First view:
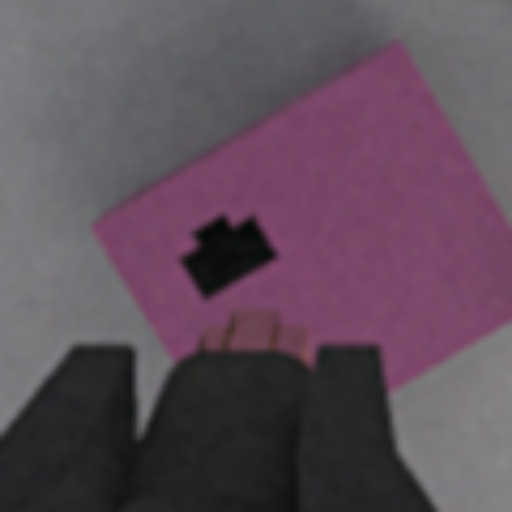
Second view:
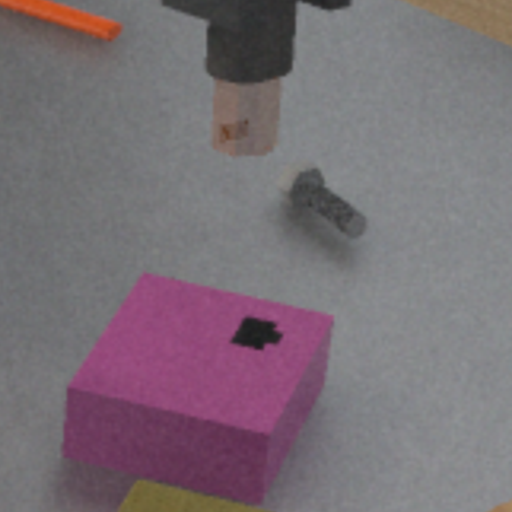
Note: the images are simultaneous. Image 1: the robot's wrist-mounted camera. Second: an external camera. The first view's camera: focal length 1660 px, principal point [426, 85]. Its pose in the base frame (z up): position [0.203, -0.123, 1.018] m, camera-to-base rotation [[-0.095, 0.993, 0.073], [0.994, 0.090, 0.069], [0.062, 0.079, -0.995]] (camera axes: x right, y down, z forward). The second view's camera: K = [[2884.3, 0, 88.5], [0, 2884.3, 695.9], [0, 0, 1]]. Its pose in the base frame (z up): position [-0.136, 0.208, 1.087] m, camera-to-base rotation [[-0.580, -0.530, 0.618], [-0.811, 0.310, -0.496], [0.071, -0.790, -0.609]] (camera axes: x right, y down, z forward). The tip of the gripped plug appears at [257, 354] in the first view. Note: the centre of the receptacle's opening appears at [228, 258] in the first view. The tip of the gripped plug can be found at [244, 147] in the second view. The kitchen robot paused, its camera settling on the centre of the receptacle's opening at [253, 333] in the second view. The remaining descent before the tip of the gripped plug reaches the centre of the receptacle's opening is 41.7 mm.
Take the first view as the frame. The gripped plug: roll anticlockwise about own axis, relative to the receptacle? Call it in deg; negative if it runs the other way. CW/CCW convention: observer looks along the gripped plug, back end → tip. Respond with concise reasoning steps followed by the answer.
Across its tip, its midline runs from [206, 354] to [309, 354]
Matched to the receptacle, that would run from [213, 378] to [301, 329]
So it's rolled about 30° clockwise
Answer: -30
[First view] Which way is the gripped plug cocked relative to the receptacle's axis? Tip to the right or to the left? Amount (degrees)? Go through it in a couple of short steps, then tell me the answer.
Tip at [257, 354]
30 mm back along its center line: [226, 469]
If it were straight, that would be at [245, 430]
The difference has a component of 19.4 px to the left
At about 10.58 px/mm, that's 19.4 / 10.58 = 1.8 mm
Its back end leans asin(1.8 / 30) = 3° that way, so its tip points to the right
Answer: 3° right
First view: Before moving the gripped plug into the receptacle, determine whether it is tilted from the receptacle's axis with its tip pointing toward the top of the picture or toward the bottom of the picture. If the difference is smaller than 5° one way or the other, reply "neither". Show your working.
Tip at [257, 354]
30 mm back along its center line: [226, 469]
If it were straight, that would be at [245, 430]
The difference has a component of 39.8 px toward the bottom of the picture
At about 10.31 px/mm, that's 39.8 / 10.31 = 3.9 mm
Its back end leans asin(3.9 / 30) = 7° that way, so its tip points toward the top of the picture
Answer: up
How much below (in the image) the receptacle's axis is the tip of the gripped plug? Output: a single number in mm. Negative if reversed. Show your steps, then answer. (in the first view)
Tip at [257, 354], receptacle at [228, 258]
Gap along the axis ≈ 41.7 mm
Pushed straight in, it lands at [269, 281]
Its miss has a component of 23.8 px toward the bottom of the picture
Scale that way ≈ 7.18 px/mm
Offset = 23.8 / 7.18 = 3.3 mm
Answer: 3.3
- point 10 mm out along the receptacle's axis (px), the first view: [224, 271]
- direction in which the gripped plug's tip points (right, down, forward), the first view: [0.00, -0.21, 0.98]
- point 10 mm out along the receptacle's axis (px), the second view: [259, 289]
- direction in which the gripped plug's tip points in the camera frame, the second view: [-0.03, 0.87, 0.50]
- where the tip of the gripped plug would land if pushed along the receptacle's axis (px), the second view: [222, 333]
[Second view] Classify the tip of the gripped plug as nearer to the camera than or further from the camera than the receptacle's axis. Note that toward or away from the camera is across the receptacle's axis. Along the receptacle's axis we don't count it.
nearer
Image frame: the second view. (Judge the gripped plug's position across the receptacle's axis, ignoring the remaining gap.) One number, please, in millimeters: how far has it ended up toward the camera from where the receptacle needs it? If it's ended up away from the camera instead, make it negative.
+1.8 mm
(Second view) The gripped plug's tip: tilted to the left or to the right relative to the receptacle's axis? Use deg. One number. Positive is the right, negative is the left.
3
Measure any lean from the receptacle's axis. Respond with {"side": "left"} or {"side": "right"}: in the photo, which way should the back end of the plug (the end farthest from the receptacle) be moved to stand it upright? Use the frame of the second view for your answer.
{"side": "right"}
